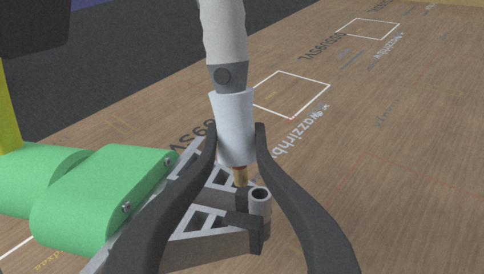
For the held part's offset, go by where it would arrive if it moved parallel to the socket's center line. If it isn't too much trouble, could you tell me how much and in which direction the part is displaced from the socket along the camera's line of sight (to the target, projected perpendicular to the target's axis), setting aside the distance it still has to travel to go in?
1.9 mm away from the camera

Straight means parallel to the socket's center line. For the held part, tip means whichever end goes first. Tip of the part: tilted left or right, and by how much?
Right by 4°

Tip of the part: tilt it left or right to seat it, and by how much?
Left by 4°

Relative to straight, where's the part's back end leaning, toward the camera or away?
It's leaning away from the camera.

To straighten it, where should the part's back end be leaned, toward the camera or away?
It should be leaned toward the camera.

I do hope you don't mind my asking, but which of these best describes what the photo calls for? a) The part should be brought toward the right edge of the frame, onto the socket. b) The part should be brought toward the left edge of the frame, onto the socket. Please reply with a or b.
a

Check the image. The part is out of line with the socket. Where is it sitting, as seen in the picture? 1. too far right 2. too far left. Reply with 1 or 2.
2
